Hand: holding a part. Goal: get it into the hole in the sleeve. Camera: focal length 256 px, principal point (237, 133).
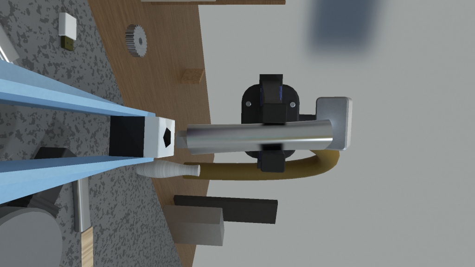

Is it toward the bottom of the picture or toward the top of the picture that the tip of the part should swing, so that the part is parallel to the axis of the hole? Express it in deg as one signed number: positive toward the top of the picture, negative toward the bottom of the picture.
+4.0
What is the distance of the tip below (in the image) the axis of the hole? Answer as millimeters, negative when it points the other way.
+1.2
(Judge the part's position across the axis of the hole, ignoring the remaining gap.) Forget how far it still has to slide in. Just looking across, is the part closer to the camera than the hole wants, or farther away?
closer
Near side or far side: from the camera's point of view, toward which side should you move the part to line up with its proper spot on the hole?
Far side
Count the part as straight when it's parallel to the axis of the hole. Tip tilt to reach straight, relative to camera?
8.0° away from the camera.
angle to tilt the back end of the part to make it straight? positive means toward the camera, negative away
+8.0°
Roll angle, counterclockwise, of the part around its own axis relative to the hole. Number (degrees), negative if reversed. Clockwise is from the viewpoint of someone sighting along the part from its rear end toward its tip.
-19.5
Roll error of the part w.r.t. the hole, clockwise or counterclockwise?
Clockwise
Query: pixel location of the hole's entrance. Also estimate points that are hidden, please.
(167, 137)
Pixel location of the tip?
(177, 140)
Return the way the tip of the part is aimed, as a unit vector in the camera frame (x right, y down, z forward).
[-1.00, 0.04, -0.02]
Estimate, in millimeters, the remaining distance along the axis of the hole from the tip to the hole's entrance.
5.9 mm
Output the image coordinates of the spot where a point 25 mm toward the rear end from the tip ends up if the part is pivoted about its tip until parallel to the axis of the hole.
(229, 142)
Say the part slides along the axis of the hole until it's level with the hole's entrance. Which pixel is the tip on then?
(165, 140)
